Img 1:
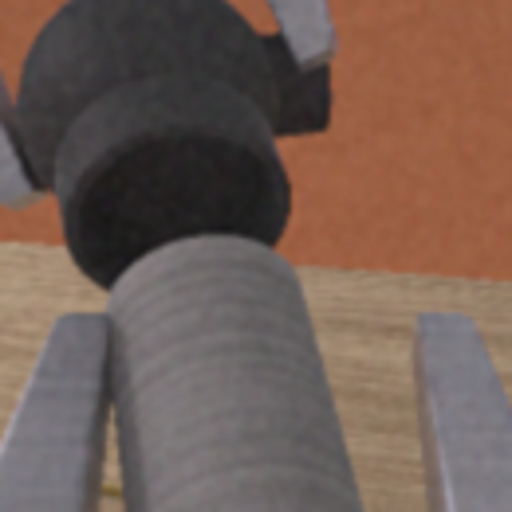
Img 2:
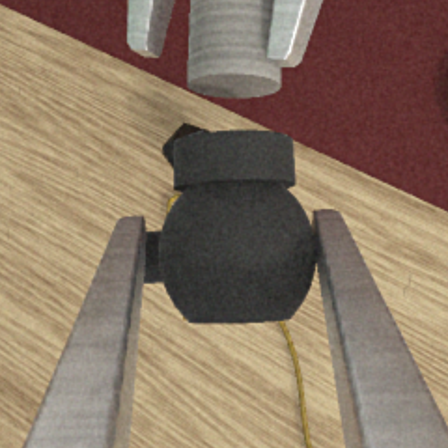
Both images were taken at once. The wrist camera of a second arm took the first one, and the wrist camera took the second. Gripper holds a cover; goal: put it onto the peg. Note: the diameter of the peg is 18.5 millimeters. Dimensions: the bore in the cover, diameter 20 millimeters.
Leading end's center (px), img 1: (179,217)
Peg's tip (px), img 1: (204,312)
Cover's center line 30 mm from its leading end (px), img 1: (135,54)
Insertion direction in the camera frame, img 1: [0.17, 0.54, -0.83]
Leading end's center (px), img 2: (233,141)
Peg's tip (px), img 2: (233,86)
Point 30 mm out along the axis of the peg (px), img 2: (231,244)
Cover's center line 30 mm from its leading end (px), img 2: (239,311)
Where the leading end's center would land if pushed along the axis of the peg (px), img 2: (234,83)
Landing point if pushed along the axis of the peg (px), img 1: (194,298)
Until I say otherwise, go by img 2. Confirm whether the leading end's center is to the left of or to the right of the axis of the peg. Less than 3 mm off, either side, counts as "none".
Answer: none
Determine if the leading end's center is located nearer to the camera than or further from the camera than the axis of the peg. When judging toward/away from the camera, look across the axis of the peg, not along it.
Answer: Nearer
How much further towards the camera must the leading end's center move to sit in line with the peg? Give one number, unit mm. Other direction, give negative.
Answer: -2
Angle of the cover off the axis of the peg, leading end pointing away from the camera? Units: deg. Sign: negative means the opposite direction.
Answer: 0
